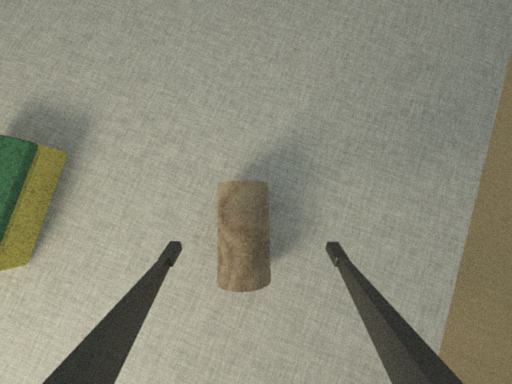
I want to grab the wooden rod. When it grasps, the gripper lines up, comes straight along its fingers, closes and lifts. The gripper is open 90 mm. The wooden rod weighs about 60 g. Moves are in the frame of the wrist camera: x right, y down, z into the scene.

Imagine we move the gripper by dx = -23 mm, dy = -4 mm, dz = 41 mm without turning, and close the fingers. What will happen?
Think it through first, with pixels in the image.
Open fingertips: (175, 226) and (280, 226)
Their height above the table: 10 mm
Way in: clear.
The fingers overlap it by 37 mm from their tips.
Width at the pads: 40 mm
Once gripped, the pads press on it head-on.
Weight: about 60 g
Center of mass: (243, 230)
The pads can hold that.
Answer: It's held firmly, and lifts cleanly.

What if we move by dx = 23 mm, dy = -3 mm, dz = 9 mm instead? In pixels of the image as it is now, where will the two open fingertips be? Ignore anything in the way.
(221, 237) and (354, 237)

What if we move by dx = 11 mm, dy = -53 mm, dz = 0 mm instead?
(199, 159) and (342, 160)

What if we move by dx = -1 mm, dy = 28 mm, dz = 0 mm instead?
(180, 290) and (324, 289)

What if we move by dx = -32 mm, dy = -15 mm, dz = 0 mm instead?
(130, 221) and (274, 221)

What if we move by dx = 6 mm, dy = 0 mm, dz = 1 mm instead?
(192, 244) and (334, 244)

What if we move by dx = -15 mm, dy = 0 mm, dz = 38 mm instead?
(183, 231) and (290, 231)
